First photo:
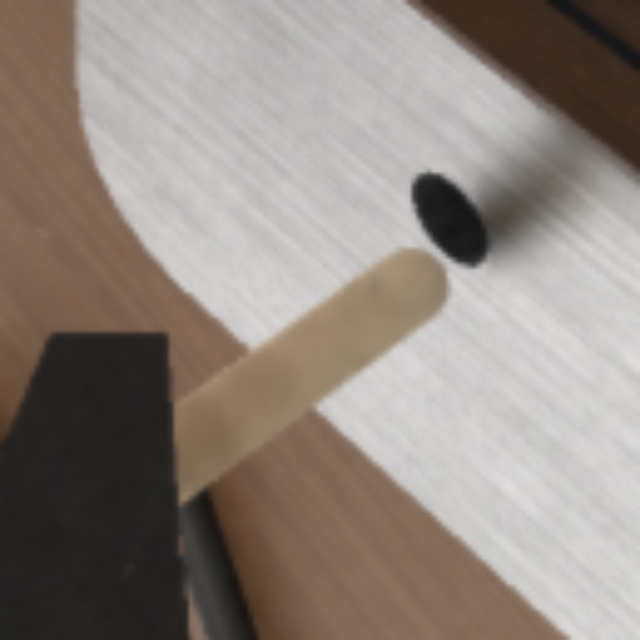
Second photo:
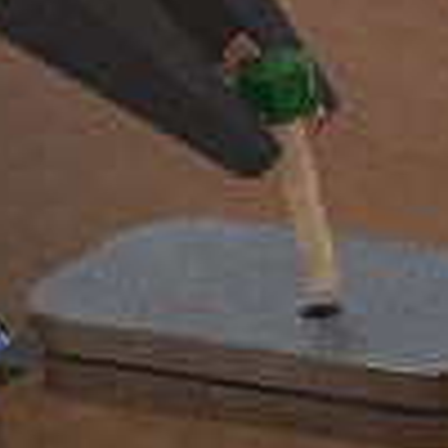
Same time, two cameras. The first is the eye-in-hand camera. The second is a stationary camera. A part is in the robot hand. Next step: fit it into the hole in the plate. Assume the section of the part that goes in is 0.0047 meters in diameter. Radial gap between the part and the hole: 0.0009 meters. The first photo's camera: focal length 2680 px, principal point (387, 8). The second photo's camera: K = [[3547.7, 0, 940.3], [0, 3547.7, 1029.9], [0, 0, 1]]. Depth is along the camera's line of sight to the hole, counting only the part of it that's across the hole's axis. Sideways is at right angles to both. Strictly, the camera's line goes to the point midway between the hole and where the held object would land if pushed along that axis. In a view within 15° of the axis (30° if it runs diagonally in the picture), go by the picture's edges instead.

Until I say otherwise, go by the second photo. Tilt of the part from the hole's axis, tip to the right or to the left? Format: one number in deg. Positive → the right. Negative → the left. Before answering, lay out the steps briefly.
Tip at (326, 295)
30 mm back along its center line: (281, 108)
If it were straight, that would be at (297, 104)
The difference has a component of 16.6 px to the left
At about 6.83 px/mm, that's 16.6 / 6.83 = 2.4 mm
Its rear end leans asin(2.4 / 30) = 5° that way, so its tip points to the right
Answer: 5
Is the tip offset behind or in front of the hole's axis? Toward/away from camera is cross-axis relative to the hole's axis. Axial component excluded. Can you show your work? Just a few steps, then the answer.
The second photo: tip at (326, 295), hole at (322, 312)
The first photo: tip at (435, 268), hole at (449, 219)
Let g be the gap along the axis, d the offset away from the second photo's camera, and s the offset to the right in the second photo
s ≈ 1.1 mm
In the second photo it looks 2.4 mm out along the axis: 0.93 g + 0.37 d = 2.4
In the first photo it looks 2.0 mm across the axis (down is positive): 0.91 d - 0.42 s = 2.0
Solving: g = 1.5 mm, d = 2.7 mm
Answer: Behind
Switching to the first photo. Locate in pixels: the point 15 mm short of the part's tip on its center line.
(262, 393)
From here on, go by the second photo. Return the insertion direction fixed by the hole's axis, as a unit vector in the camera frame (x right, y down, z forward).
[0.05, 0.83, 0.56]
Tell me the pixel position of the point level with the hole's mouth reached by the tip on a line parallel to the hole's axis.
(328, 304)
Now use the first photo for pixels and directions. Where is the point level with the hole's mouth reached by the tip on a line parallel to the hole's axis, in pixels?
(453, 256)
